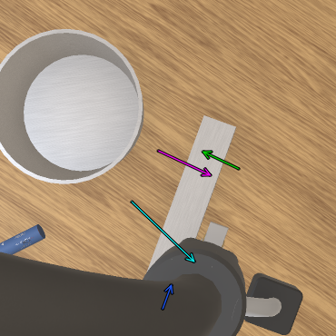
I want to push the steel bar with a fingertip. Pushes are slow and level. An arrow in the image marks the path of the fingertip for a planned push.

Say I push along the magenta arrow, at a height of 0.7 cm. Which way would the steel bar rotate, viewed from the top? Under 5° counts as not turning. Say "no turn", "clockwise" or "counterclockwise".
clockwise
